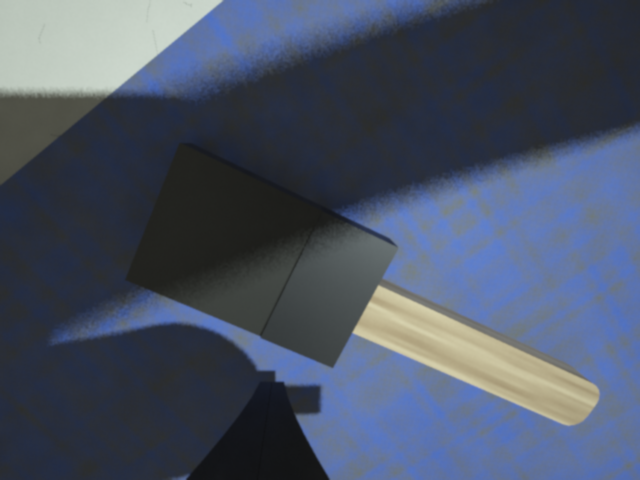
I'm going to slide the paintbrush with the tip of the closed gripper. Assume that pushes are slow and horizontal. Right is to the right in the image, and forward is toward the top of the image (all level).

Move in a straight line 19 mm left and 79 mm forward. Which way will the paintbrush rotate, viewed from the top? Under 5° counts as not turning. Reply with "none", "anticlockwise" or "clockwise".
clockwise

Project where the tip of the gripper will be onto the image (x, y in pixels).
[201, 161]

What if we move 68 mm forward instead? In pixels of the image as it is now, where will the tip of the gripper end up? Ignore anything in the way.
[266, 197]

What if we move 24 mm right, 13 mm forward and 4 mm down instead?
[340, 352]

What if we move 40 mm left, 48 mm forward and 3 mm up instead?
[136, 264]
